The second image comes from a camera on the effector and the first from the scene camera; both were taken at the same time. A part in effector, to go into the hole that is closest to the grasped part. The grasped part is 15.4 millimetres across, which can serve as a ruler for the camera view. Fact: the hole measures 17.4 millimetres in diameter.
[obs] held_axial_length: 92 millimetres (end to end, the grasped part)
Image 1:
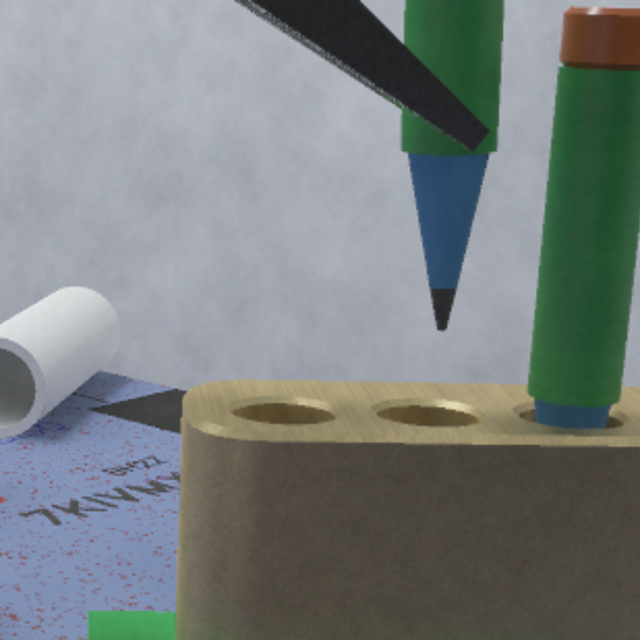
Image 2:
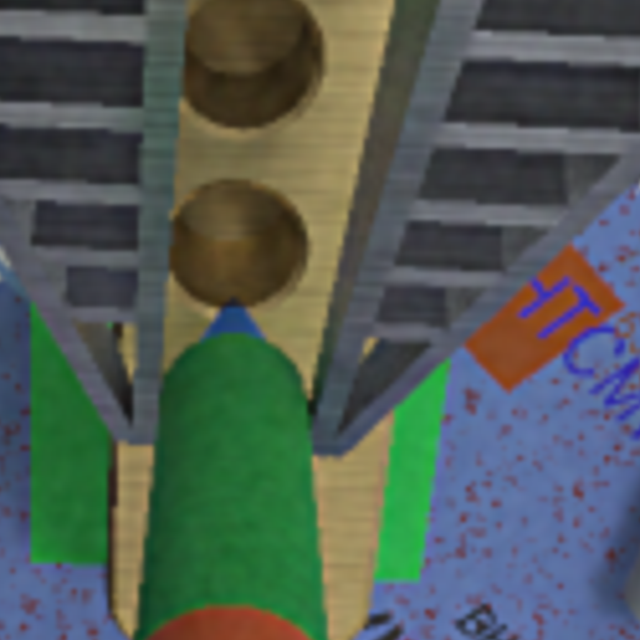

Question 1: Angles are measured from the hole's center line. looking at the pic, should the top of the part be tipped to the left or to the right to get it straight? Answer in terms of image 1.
right

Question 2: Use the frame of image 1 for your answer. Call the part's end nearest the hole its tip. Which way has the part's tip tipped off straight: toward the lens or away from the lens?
Away from the lens, by 1.6°.

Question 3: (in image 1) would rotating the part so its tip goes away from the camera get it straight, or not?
no
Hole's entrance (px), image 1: (428, 412)
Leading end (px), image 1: (441, 330)
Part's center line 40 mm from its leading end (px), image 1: (451, 82)
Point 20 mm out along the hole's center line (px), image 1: (437, 294)
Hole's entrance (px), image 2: (232, 251)
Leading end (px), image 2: (233, 302)
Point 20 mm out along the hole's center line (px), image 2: (235, 313)
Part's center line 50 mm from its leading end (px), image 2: (232, 489)
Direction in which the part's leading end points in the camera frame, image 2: [0.11, -0.44, 0.89]
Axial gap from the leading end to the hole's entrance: 14.1 mm
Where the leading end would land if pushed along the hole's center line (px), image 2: (232, 259)
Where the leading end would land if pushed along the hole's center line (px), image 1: (435, 412)

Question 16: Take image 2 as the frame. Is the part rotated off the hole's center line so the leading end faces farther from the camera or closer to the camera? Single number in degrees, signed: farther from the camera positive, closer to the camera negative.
2.7

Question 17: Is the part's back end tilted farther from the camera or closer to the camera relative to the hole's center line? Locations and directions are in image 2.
Closer

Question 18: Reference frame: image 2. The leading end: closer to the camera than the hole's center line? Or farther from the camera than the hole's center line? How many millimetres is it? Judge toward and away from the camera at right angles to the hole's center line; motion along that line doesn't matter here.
Farther, 1.1 mm

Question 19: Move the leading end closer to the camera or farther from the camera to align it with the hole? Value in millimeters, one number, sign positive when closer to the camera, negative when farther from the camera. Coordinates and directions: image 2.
1.1
